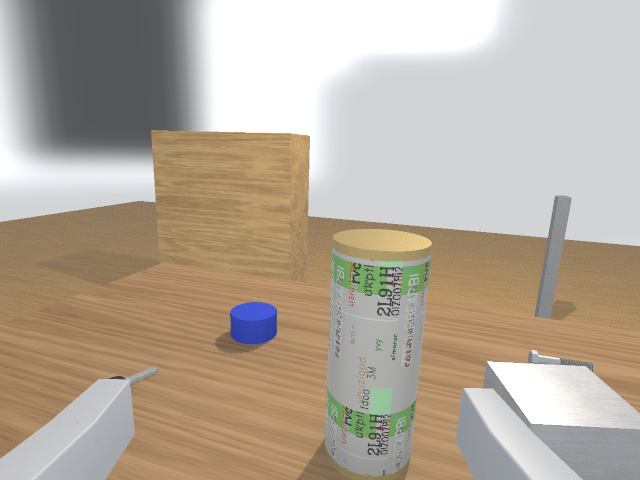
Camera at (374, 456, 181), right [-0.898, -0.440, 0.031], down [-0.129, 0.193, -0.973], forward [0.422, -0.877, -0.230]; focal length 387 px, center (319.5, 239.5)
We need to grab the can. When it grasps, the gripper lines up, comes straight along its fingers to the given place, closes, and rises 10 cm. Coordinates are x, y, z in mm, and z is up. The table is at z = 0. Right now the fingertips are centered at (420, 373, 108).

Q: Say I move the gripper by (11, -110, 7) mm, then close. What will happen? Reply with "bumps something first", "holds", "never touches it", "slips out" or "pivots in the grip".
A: holds

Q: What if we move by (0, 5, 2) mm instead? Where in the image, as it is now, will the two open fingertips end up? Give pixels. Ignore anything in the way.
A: (116, 412) and (457, 420)
